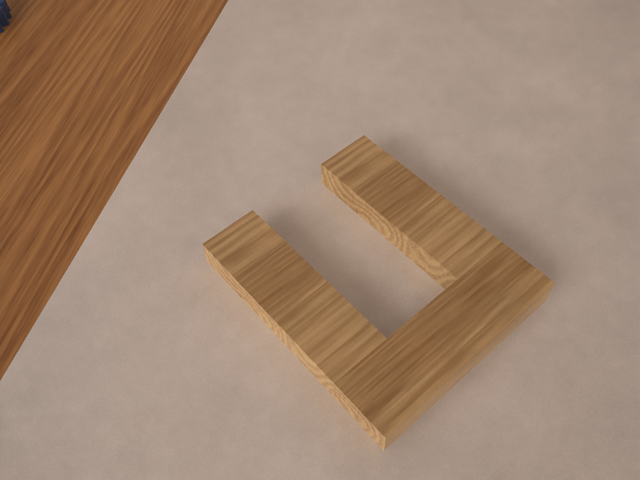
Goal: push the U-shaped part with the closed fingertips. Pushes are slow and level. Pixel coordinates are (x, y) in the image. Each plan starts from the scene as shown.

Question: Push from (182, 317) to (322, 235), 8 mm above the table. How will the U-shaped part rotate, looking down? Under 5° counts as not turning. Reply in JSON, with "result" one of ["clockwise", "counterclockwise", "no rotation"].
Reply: {"result": "clockwise"}

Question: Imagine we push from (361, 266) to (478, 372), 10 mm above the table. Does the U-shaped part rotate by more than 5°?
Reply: No

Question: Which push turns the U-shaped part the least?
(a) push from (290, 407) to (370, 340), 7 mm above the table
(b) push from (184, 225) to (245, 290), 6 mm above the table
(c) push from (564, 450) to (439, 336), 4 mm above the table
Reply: (c)

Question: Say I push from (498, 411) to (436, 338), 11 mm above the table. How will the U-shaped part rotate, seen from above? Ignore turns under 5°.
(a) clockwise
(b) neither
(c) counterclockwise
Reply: b
